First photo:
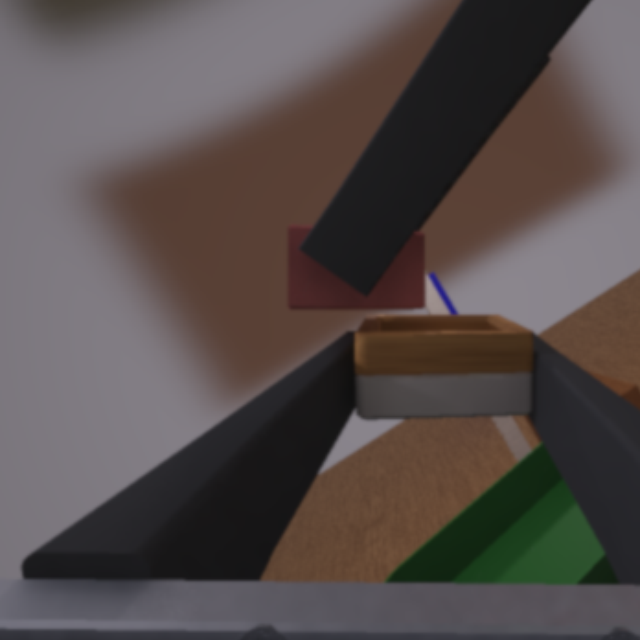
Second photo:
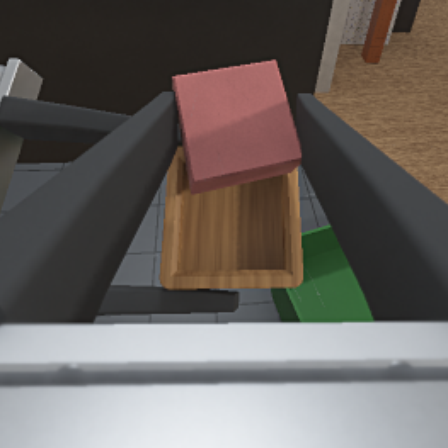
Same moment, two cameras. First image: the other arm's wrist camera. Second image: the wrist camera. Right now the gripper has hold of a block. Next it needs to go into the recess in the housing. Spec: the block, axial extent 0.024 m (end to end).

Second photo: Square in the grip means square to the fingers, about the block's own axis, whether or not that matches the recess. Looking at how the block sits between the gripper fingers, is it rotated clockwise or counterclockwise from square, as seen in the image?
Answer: Counterclockwise

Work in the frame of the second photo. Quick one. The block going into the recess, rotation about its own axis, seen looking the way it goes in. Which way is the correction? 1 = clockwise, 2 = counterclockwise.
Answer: 1

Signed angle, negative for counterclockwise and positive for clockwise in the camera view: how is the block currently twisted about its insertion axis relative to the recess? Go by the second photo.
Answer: -13.3°

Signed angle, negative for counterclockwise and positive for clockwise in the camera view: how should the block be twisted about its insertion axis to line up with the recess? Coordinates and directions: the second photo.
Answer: 13.3°

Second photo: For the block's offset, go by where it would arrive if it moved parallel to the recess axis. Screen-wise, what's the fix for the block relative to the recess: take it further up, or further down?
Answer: Take it further down on the screen.

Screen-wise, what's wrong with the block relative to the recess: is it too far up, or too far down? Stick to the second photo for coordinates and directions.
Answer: It's too far up on the screen.

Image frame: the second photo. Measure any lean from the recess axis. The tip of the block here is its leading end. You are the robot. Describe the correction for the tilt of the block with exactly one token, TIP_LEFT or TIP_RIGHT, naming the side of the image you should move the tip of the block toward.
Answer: TIP_RIGHT

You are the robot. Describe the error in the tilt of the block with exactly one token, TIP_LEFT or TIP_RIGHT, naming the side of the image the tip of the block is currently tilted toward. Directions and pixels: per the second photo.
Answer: TIP_LEFT

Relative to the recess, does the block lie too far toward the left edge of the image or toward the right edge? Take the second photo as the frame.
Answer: It lies too far toward the left edge.
